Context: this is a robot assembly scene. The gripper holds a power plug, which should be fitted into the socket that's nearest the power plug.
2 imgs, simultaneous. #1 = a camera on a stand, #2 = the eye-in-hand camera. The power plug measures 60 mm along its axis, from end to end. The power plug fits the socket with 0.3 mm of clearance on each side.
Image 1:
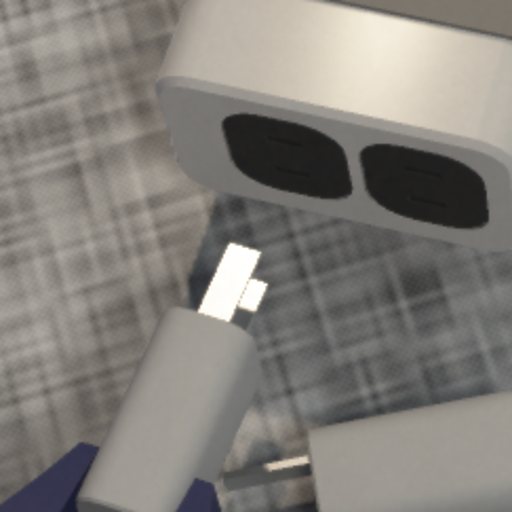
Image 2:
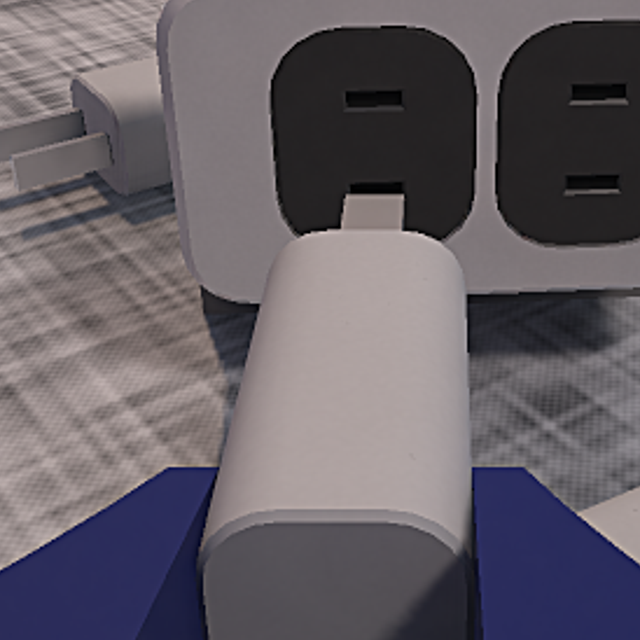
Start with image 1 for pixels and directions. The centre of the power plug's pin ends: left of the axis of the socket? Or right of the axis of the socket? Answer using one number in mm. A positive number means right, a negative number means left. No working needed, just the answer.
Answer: -0.3
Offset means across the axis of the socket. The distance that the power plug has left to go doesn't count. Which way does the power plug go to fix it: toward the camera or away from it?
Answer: Toward the camera, 1.7 mm.
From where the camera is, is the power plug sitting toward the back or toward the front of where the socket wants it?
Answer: back
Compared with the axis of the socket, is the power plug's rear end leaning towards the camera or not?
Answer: yes
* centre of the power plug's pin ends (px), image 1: (249,264)
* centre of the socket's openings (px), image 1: (287,158)
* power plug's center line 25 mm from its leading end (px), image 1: (199,374)
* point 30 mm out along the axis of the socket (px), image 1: (241,292)
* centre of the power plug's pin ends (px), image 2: (376,251)
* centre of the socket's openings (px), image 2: (375,147)
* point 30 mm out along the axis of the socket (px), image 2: (385,271)
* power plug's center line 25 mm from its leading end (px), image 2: (364,375)
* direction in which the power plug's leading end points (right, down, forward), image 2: [0.00, -0.49, 0.87]
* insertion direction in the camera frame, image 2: [-0.08, -0.53, 0.84]
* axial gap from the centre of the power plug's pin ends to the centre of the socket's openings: 23.2 mm
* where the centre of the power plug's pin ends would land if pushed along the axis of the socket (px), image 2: (370,158)
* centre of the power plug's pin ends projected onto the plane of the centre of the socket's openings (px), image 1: (284,161)
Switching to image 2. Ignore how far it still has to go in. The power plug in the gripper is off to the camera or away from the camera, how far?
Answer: Away from the camera, 1.6 mm.
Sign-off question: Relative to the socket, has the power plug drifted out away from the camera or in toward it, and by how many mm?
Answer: Out away from the camera, 1.6 mm
